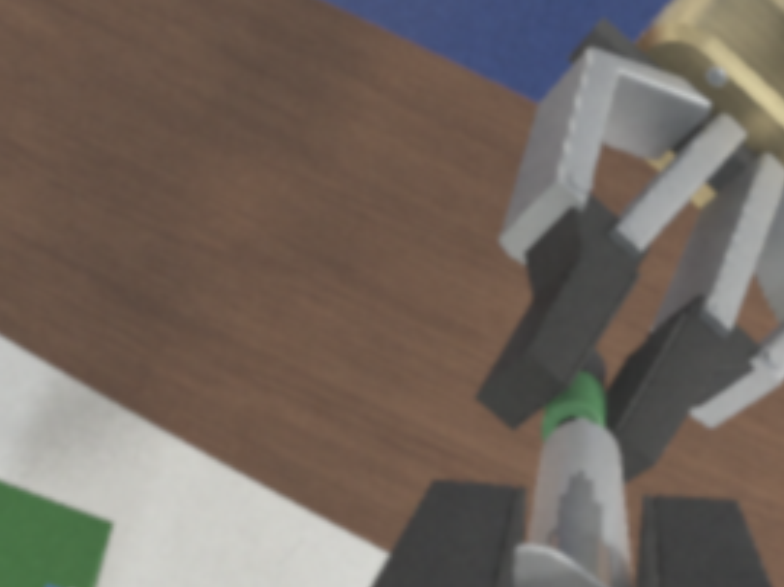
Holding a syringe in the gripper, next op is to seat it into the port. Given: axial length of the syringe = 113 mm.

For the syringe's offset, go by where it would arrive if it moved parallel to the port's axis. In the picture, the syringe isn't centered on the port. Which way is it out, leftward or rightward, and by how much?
Rightward, 1.5 mm

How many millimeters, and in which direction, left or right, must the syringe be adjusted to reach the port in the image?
1.5 mm, left

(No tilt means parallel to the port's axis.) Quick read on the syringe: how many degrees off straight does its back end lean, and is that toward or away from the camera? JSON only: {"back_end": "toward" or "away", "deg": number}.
{"back_end": "toward", "deg": 6}

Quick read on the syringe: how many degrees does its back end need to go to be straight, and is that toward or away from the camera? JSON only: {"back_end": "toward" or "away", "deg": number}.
{"back_end": "away", "deg": 6}

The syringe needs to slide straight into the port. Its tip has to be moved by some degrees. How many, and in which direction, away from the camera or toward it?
6 degrees, toward the camera.

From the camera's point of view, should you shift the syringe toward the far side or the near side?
The far side

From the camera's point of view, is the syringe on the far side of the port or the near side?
The near side

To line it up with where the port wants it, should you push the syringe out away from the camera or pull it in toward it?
Push out
